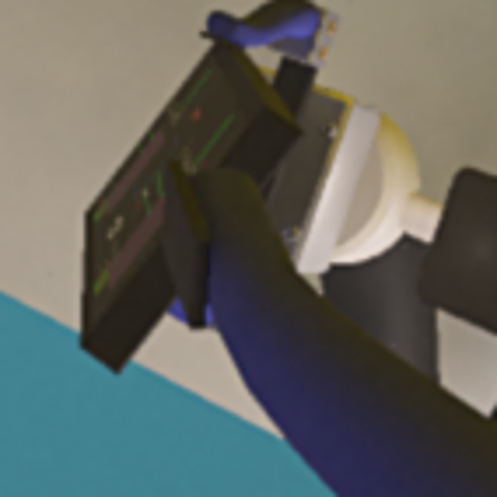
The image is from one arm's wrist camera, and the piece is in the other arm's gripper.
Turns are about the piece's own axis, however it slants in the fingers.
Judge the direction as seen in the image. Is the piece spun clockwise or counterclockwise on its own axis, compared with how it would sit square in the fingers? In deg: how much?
Clockwise, 16 degrees
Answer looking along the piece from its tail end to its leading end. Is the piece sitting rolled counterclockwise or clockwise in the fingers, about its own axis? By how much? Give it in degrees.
Counterclockwise, 16 degrees
